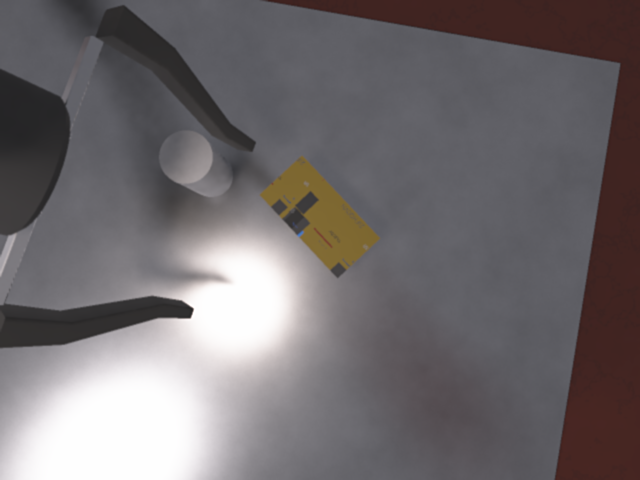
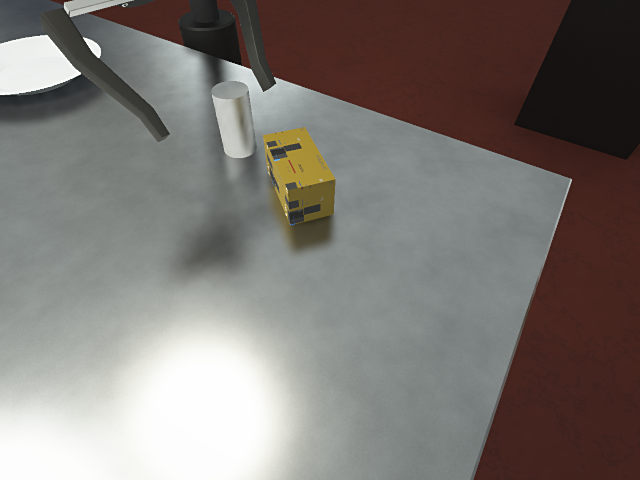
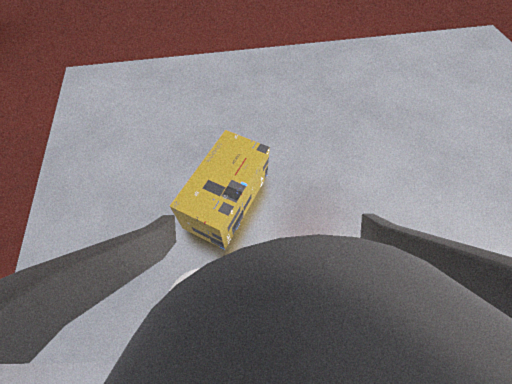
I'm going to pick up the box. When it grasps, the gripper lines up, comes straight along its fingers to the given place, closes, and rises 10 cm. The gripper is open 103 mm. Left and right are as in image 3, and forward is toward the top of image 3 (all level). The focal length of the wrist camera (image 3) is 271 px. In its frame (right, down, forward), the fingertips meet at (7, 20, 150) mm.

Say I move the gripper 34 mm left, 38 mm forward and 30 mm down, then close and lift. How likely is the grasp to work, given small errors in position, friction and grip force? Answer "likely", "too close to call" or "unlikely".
too close to call
